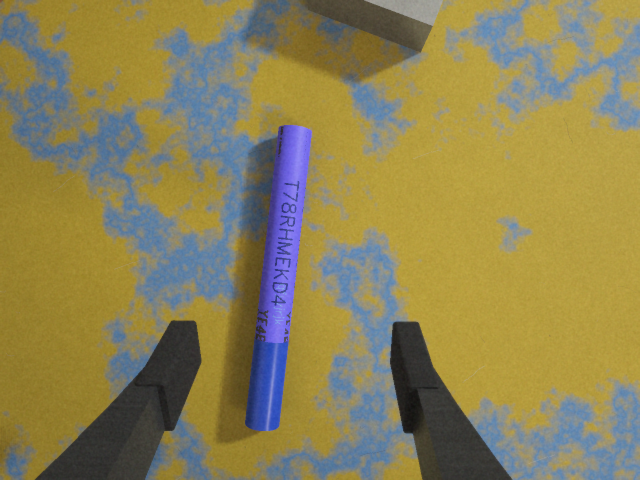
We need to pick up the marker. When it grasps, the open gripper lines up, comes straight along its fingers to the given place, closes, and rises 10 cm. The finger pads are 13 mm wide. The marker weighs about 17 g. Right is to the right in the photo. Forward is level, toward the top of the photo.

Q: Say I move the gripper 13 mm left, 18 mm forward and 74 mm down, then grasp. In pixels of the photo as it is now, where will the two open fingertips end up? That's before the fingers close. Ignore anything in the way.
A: (217, 271) and (340, 272)

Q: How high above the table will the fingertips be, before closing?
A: 9 mm

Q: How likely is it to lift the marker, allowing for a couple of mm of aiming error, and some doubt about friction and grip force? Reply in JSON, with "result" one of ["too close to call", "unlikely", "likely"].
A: {"result": "likely"}
